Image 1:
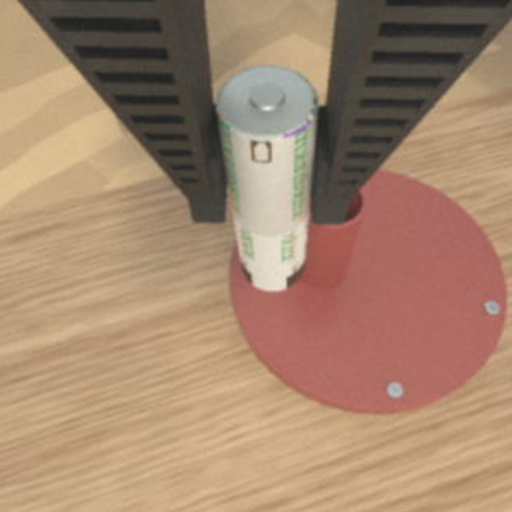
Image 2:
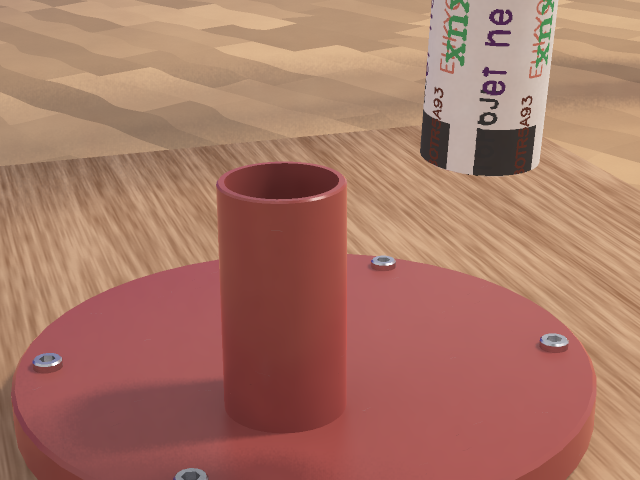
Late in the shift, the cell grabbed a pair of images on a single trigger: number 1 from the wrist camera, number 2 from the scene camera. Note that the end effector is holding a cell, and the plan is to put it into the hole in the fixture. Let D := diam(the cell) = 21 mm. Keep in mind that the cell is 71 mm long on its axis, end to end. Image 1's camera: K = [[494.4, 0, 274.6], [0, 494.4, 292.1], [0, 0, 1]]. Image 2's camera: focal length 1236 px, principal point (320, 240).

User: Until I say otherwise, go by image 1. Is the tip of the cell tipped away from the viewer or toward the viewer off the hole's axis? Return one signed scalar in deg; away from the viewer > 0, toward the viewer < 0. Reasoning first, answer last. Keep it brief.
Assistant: If it were straight, the cell would be seen about 31° from end-on
It's seen about 28° from end-on
Its upper end leans 31 - 28 = 3° toward the viewer, so its tip points away from the viewer
Final answer: 3
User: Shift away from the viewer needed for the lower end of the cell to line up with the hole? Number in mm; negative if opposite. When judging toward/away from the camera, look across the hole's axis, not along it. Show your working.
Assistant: Image 1: tip at (272, 263), hole at (333, 199)
Image 2: tip at (479, 157), hole at (281, 180)
Let g be the gap along the axis, d the offset away from image 1's camera, and s the offset to the right in image 1
s ≈ -18.9 mm
In image 1 it looks -23.8 mm out along the axis: 0.63 g + 0.77 d + 0.06 s = -23.8
In image 2 it looks 3.4 mm out along the axis: 0.95 g + 0.06 d + 0.31 s = 3.4
Solving: g = 12.2 mm, d = -39.4 mm
Final answer: 39.4
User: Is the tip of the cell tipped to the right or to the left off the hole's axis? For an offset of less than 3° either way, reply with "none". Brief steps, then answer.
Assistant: Tip at (272, 263)
50 mm back along its center line: (269, 164)
If it were straight, that would be at (275, 156)
The difference has a component of 4.9 px to the left
At about 4.12 px/mm, that's 4.9 / 4.12 = 1.2 mm
Its upper end leans asin(1.2 / 50) = 1° that way, so its tip points to the right
Final answer: none
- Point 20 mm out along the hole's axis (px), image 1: (340, 163)
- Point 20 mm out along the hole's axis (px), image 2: (279, 82)
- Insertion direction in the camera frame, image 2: [0.01, 0.93, 0.36]
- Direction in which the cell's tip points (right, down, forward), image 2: [-0.04, 0.92, 0.39]
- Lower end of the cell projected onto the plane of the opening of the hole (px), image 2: (476, 222)
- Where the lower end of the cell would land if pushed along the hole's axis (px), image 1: (272, 281)
